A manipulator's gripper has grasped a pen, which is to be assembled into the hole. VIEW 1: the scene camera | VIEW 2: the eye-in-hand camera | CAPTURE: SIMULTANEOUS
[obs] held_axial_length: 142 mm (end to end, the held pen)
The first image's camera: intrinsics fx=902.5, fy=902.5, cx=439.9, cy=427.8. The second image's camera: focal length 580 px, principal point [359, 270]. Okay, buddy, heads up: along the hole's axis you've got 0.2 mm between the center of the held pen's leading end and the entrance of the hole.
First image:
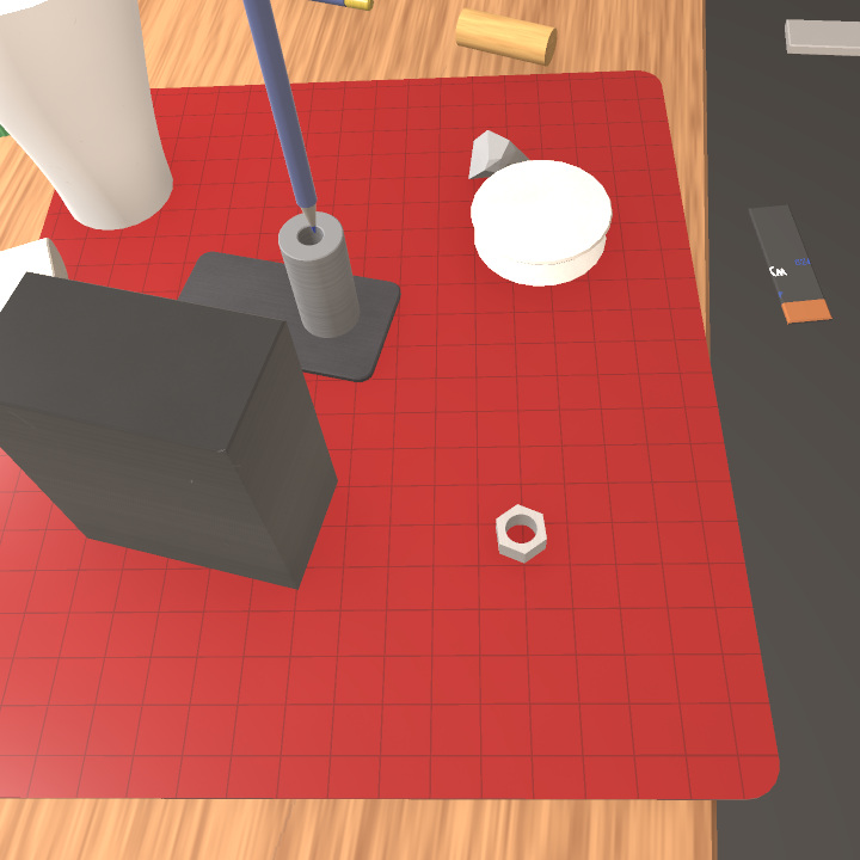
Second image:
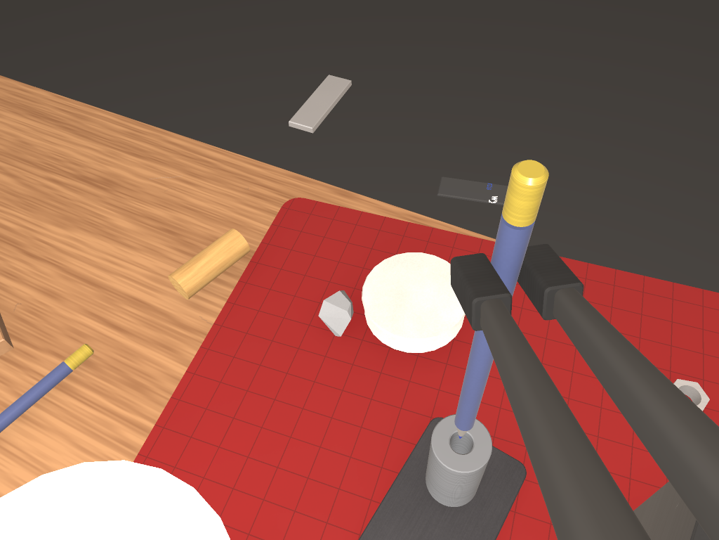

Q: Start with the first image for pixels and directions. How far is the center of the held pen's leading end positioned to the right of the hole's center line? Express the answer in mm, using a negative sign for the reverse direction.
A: +1.7
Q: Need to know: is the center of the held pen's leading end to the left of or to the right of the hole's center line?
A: right
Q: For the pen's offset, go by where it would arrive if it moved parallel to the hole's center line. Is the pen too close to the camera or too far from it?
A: Too far
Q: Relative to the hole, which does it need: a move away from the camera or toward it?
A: toward
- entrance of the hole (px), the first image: [310, 234]
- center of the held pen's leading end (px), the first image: [314, 232]
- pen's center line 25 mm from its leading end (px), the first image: [301, 180]
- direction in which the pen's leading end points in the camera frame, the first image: [0.06, 0.51, 0.86]
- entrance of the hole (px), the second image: [461, 442]
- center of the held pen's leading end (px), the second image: [460, 437]
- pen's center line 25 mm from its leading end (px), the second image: [466, 411]
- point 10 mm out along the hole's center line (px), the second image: [464, 432]
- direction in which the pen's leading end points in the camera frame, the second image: [0.04, 0.60, 0.80]
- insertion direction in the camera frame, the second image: [0.04, 0.61, 0.79]
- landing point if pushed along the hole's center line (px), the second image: [460, 437]
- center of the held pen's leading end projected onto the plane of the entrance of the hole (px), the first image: [314, 232]
